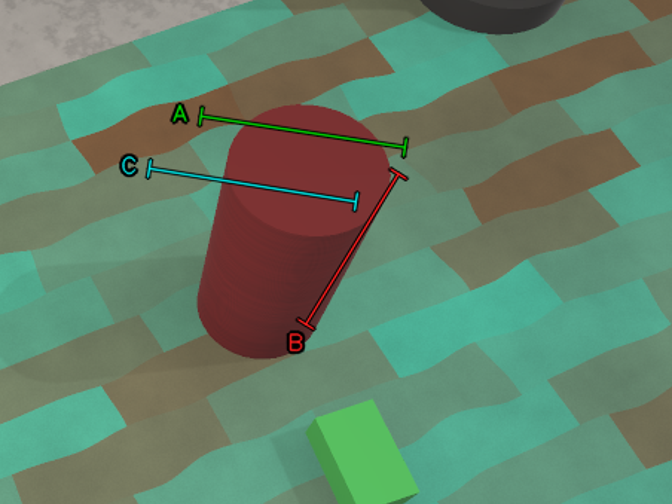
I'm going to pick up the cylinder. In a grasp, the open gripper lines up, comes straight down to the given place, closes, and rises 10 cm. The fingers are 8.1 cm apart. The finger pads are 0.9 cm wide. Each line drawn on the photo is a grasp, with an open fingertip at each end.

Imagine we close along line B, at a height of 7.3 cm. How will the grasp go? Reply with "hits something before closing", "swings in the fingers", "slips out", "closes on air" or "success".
slips out
